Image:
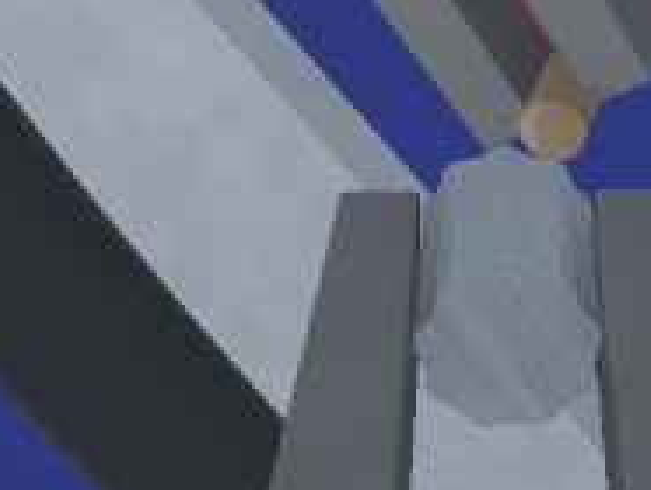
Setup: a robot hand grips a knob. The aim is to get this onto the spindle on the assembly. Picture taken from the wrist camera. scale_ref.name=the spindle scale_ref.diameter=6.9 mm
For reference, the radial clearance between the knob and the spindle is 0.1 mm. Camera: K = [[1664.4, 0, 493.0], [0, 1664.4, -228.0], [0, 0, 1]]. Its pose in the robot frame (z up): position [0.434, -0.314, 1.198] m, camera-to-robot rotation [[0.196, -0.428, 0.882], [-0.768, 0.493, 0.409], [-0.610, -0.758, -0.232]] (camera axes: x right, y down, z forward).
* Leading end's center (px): (507, 217)
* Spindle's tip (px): (552, 130)
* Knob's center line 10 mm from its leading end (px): (508, 283)
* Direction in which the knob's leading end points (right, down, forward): [0.00, -0.33, 0.94]
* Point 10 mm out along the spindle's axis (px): (528, 185)
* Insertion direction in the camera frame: [0.26, -0.33, 0.91]
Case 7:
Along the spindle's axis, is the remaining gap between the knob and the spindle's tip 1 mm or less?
No
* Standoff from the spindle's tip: 13.9 mm
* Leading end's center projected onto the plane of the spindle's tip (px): (542, 139)
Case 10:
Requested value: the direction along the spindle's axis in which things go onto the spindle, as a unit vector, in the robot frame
[0.99, 0.01, -0.12]
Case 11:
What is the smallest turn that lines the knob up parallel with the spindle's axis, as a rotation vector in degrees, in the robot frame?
[-2, 9, -12]
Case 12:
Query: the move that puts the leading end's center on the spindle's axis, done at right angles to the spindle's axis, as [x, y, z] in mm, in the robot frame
[0.0, -1.6, 0.3]
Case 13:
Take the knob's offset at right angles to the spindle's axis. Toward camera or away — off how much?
1.5 mm away from the camera.
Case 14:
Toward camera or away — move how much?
1.5 mm toward the camera.
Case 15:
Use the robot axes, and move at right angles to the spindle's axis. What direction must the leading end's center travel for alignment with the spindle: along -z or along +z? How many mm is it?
0.3 mm +z
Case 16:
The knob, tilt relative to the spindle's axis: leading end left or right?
Left
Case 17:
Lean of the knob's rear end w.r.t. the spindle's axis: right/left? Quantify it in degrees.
14 degrees right
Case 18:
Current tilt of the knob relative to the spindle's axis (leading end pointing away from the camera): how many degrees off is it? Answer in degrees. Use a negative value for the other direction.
6
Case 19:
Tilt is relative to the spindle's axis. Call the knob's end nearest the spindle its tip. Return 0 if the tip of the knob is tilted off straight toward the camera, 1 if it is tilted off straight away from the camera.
1
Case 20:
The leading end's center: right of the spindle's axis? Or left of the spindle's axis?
Left
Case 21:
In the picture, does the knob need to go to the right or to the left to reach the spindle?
It needs to go to the right.
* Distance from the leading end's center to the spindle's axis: 1.6 mm
